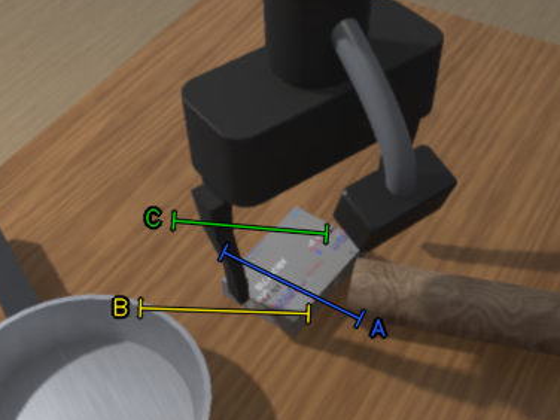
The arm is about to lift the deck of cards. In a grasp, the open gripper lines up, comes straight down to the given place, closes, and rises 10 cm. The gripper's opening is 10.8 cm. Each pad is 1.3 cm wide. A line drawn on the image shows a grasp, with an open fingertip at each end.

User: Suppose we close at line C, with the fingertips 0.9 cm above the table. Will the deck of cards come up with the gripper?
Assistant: No.
